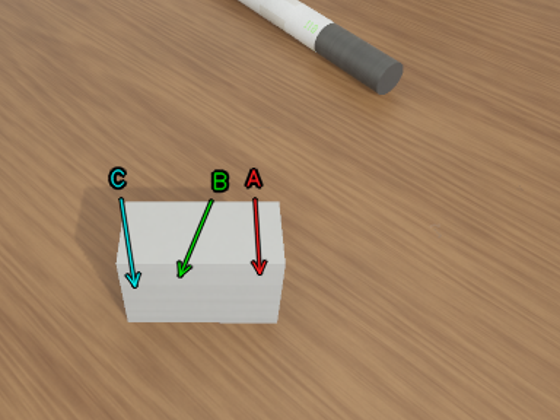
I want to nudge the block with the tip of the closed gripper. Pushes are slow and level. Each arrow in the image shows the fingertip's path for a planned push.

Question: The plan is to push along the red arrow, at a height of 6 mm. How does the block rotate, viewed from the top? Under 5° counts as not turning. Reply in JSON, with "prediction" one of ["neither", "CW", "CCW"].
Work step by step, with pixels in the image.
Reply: The push goes from (255, 199) to (259, 273).
In the image, it goes mostly down.
The center of mass is at (202, 263). Projected to the push's height, it's at (202, 280).
The push's line passes right of the center of mass.
Pushing down, right of the center of mass, turns it clockwise.
Answer: {"prediction": "CW"}
